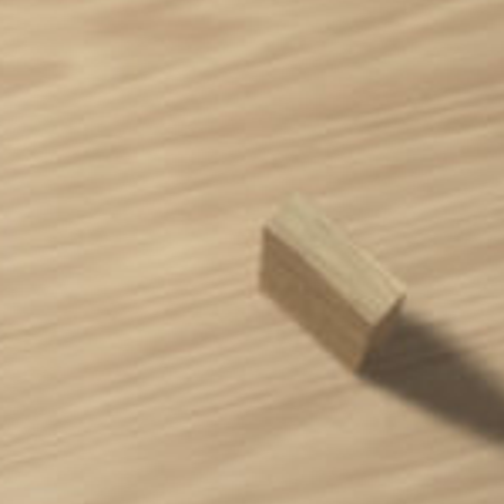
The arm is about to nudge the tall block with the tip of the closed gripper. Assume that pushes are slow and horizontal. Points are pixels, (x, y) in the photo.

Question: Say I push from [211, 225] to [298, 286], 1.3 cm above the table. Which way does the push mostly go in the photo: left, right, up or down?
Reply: right

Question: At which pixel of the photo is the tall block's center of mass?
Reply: [327, 288]

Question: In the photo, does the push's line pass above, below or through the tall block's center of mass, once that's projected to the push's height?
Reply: Through it

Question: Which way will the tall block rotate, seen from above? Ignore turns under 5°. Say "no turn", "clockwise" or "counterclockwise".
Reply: no turn
